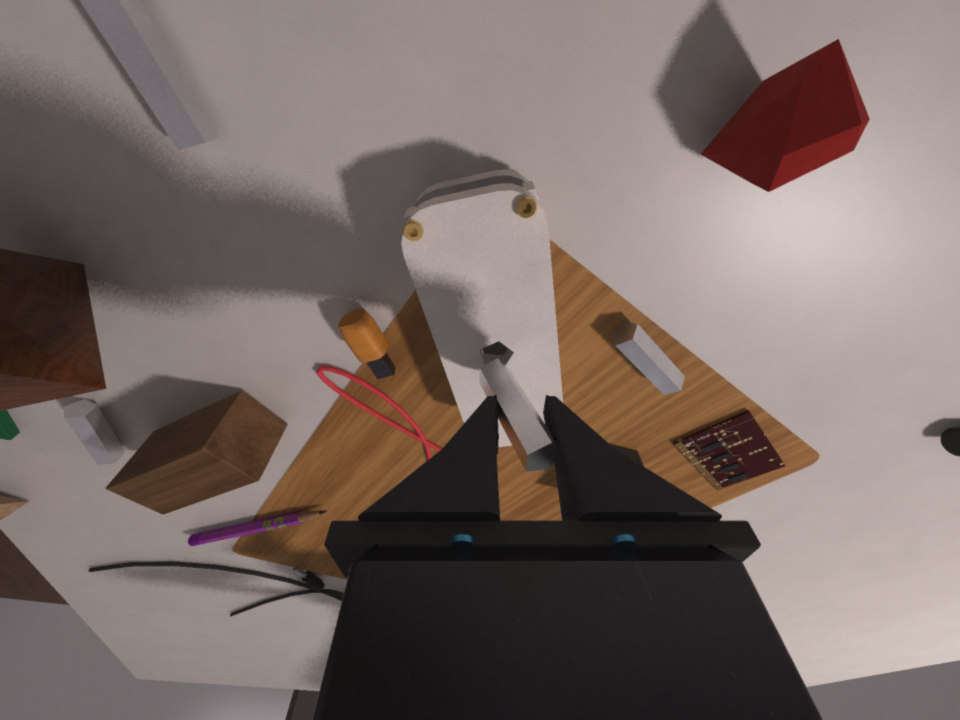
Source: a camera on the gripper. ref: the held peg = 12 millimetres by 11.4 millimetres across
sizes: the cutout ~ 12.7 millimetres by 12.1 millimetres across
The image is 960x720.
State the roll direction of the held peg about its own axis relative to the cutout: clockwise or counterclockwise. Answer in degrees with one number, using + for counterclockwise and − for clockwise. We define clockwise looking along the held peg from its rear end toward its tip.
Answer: -12
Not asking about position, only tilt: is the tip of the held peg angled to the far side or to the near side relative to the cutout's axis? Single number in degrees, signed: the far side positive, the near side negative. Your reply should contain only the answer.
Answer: 2
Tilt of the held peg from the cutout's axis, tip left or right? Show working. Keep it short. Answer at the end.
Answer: Tip at [492, 372]
30 mm back along its center line: [527, 431]
If it were straight, that would be at [495, 439]
The difference has a component of 32.4 px right
At about 3.3 px/mm, that's 32.4 / 3.3 = 9.8 mm
Its rear end leans asin(9.8 / 30) = 19° that way, so its tip points left
=> left
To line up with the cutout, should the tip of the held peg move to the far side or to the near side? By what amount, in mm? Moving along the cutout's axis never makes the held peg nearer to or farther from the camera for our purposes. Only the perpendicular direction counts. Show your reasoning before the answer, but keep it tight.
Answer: Tip at [492, 372], cutout at [496, 355]
Gap along the axis ≈ 5.2 mm
Pushed straight in, it lands at [492, 363]
Its miss has a component of 7.6 px to the far side
Scale that way ≈ 2.04 px/mm
Offset = 7.6 / 2.04 = 3.7 mm
=> 3.7 mm to the near side
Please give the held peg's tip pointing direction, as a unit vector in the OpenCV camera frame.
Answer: [-0.32, -0.57, 0.76]
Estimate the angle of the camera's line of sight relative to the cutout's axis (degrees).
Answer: 40
